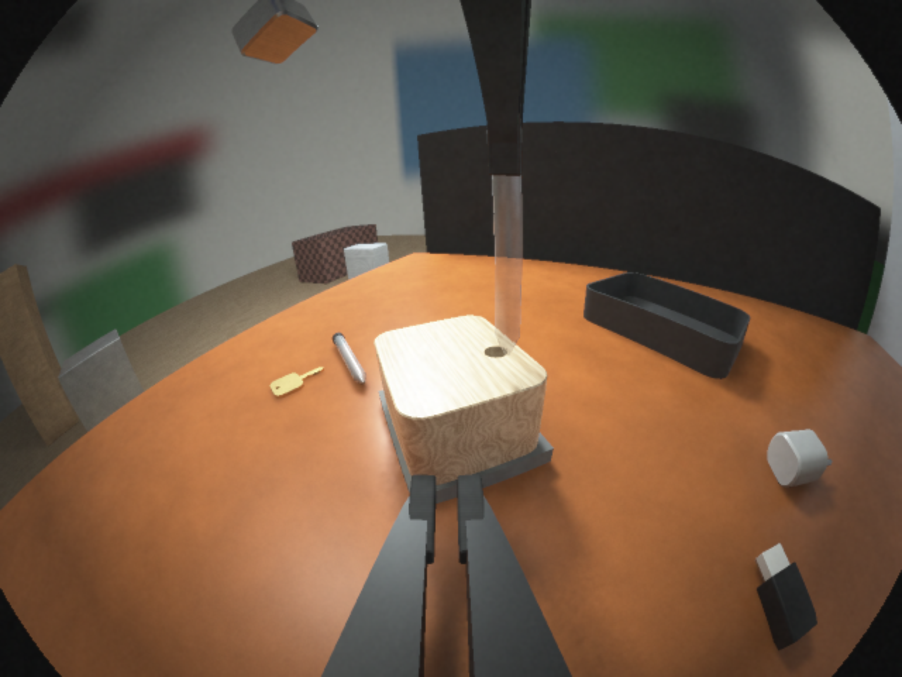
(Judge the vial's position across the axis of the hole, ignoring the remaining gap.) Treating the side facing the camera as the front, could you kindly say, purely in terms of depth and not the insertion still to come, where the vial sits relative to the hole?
In front of it
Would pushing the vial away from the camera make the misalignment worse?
No
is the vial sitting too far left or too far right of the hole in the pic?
too far right
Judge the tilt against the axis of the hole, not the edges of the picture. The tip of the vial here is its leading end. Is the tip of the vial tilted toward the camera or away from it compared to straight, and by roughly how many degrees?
Away from the camera, 3°
